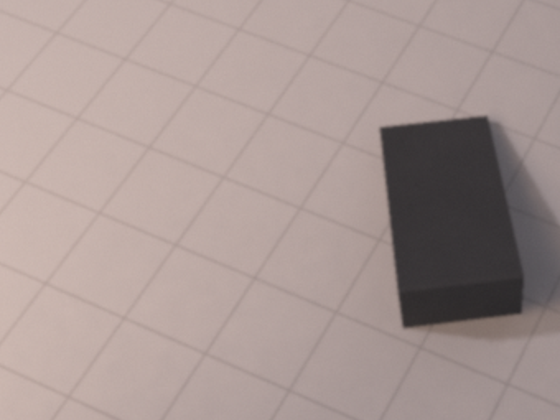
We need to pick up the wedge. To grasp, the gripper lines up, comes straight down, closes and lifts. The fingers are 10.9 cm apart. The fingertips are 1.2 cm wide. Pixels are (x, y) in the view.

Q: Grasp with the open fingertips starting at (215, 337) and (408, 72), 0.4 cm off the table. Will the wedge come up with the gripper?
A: No
